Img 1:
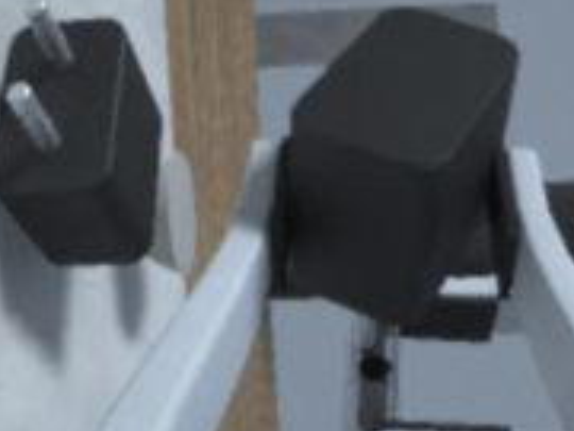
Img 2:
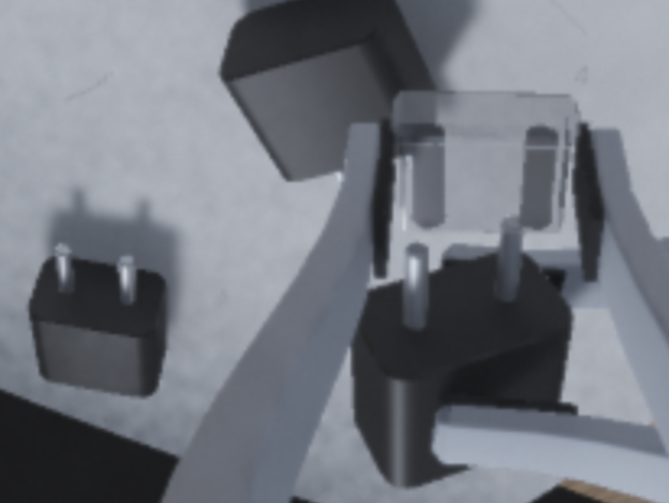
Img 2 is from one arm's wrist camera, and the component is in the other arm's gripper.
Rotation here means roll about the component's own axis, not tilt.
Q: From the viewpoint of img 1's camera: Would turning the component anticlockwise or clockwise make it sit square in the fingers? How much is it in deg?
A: Anticlockwise, 25.5 deg

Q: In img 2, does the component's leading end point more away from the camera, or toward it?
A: Toward

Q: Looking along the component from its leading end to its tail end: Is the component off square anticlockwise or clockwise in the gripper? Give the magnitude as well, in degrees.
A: Anticlockwise, 25.5 deg

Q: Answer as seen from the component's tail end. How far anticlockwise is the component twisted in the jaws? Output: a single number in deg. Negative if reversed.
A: -25.5
